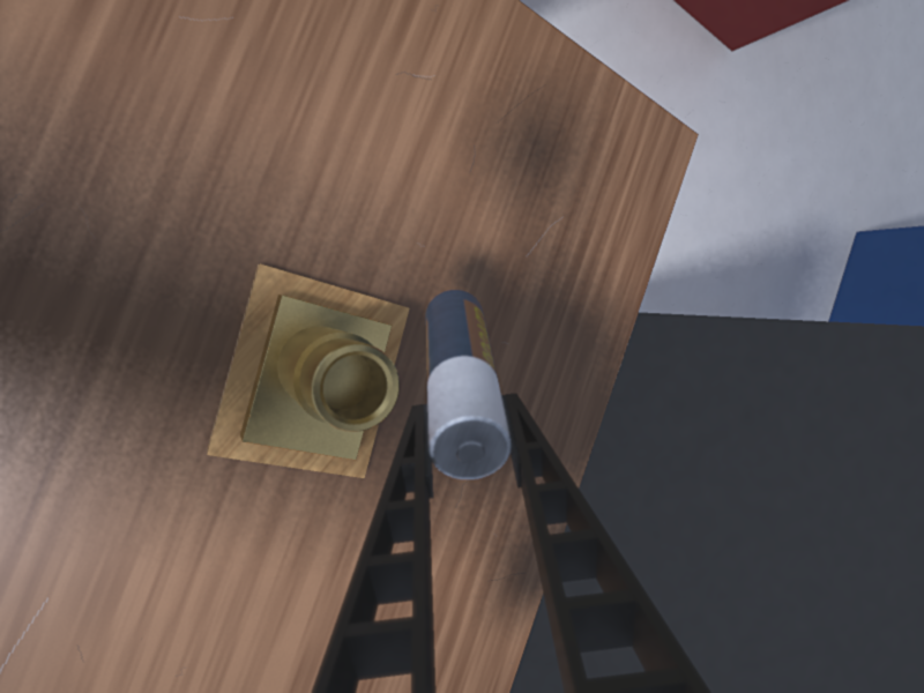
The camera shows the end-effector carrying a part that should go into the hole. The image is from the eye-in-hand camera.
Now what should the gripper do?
Swing the part's tail end 30° toward the top of the picture and 13° away from the viewer, pivoting on its tip. Shift the part 30 mm toward the bottom of the picture and 23 mm toward the viewer. Then guide it straight in.

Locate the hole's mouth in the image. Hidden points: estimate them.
(357, 388)

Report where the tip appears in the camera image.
(454, 315)

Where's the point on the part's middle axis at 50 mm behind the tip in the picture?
(465, 409)

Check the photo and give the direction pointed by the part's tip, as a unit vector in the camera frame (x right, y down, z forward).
[-0.07, -0.50, 0.86]

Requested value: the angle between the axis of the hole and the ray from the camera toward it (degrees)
18°

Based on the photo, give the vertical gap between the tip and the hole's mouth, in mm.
5 mm

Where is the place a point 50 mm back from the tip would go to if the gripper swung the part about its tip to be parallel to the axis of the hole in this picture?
(540, 323)

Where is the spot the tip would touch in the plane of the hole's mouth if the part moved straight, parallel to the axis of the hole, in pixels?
(448, 314)
